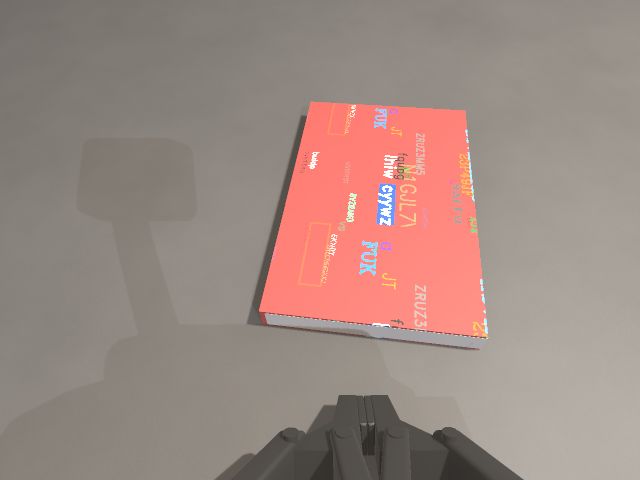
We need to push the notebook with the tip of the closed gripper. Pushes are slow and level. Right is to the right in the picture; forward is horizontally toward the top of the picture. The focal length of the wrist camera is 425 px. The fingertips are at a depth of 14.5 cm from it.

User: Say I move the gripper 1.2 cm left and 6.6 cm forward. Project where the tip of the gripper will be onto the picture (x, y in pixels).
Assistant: (326, 253)

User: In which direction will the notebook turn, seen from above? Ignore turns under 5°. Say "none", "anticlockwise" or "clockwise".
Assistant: clockwise

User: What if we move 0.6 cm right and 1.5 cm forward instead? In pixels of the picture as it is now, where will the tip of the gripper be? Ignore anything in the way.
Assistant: (377, 367)

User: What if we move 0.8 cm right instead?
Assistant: (388, 409)

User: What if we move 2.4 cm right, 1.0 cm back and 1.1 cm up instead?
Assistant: (445, 432)

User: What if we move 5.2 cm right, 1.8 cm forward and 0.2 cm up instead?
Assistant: (505, 355)
